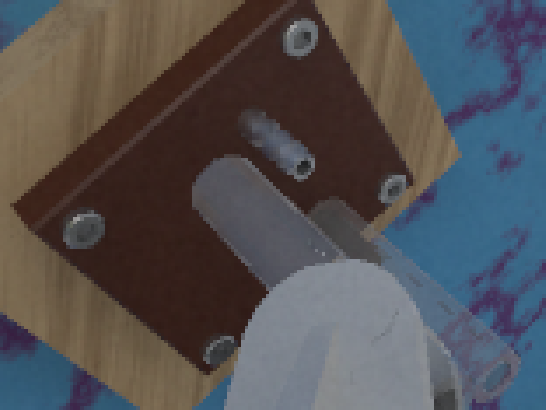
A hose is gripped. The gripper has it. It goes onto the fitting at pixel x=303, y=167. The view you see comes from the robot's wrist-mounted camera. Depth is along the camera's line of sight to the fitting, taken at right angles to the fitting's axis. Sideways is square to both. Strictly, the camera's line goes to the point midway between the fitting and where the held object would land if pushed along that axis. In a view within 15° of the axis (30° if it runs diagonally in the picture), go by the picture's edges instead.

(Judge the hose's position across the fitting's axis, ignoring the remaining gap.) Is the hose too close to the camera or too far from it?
Too close
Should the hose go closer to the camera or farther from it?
Farther
